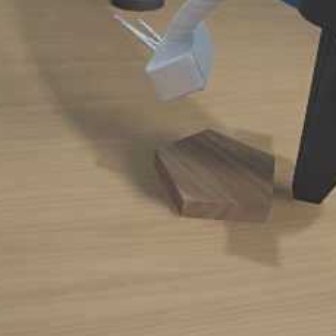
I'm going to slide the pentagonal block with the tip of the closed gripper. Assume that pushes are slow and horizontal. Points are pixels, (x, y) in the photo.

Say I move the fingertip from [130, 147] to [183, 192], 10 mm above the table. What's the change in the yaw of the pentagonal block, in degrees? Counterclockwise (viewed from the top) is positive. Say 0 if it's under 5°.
33
